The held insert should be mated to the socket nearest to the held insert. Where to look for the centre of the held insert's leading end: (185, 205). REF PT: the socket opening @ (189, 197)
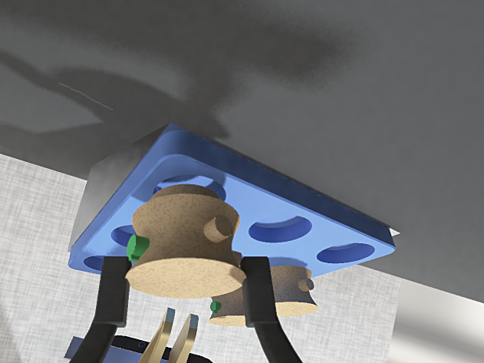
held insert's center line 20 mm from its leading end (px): (185, 250)
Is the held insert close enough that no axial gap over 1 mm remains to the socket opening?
no
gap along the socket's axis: 5.5 mm
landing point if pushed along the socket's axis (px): (186, 193)
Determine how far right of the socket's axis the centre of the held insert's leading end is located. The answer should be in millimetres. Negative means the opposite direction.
-1.4
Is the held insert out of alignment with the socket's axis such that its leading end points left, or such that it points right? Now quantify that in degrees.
1.2° left
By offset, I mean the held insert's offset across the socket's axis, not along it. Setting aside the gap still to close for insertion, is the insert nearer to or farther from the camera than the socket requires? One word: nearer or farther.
nearer
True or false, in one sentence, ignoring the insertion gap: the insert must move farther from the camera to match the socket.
True, it must move farther from the camera.
